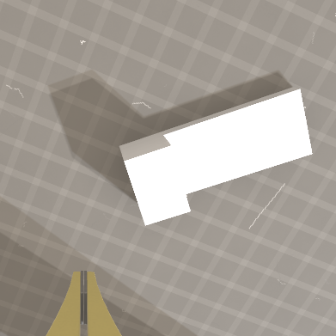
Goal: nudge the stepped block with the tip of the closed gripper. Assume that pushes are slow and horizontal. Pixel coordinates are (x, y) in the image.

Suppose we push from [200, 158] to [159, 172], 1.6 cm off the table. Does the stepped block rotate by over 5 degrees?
No
